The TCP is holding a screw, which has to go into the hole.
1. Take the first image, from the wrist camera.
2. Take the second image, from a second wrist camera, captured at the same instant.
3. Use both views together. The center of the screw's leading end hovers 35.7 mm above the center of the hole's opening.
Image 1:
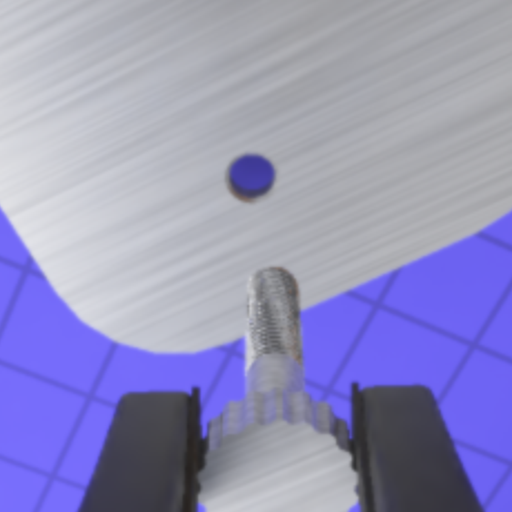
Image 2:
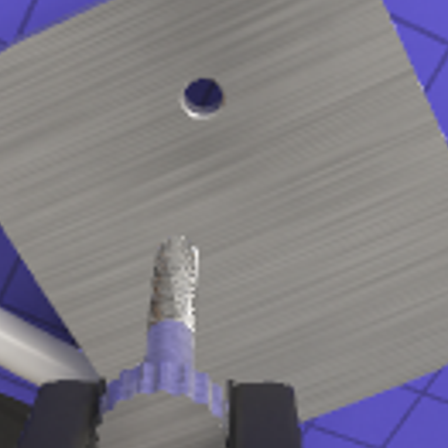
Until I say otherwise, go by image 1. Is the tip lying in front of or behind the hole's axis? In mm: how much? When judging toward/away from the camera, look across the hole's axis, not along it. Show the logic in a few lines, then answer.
Image 1: tip at [272, 288], hole at [252, 177]
Image 2: tip at [177, 254], hole at [203, 98]
Let g be the gap along the axis, d the offset away from image 1's camera, and s the offset to the right in image 1
s ≈ 2.0 mm
In image 1 it looks 10.3 mm out along the axis: 0.38 g + 0.93 d - 0.02 s = 10.3
In image 2 it looks 17.9 mm out along the axis: 0.41 g - 0.91 d + 0.05 s = 17.9
Solving: g = 35.7 mm, d = -3.5 mm
Answer: in front, 3.5 mm
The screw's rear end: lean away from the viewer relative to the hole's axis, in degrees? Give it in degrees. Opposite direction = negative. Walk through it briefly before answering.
Tip at [272, 288]
30 mm back along its center line: [277, 469]
If it were straight, that would be at [277, 469]
The difference has a component of 0.0 px away from the viewer
At about 11.03 px/mm, that's 0.0 / 11.03 = 0.0 mm
Its rear end leans asin(0.0 / 30) = 0° that way
Answer: 0
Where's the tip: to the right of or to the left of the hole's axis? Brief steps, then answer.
Tip at [272, 288], hole at [252, 177]
Gap along the axis ≈ 35.7 mm
Pushed straight in, it lands at [269, 149]
Its miss has a component of 17.3 px to the right
Scale that way ≈ 8.51 px/mm
Offset = 17.3 / 8.51 = 2.0 mm
Answer: right
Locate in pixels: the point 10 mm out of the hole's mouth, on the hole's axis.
[252, 212]
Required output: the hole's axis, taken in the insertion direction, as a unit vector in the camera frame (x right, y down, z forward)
[-0.01, -0.50, 0.87]
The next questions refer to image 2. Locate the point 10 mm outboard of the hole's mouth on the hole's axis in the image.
[201, 129]
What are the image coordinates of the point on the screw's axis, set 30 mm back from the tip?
[163, 424]
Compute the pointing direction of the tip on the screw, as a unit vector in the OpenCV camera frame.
[0.01, -0.30, 0.95]
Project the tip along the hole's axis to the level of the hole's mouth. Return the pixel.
[188, 120]
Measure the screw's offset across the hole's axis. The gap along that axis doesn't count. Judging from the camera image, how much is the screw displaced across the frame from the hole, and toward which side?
1.8 mm toward the left
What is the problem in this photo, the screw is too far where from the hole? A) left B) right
A
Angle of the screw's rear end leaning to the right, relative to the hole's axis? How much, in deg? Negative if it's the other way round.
0
